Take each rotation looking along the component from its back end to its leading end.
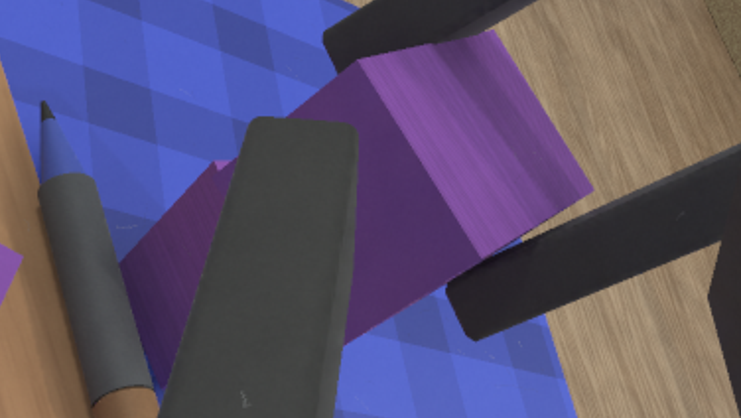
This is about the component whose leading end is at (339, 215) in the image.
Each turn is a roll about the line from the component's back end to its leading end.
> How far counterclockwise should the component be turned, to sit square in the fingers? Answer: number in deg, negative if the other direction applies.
7
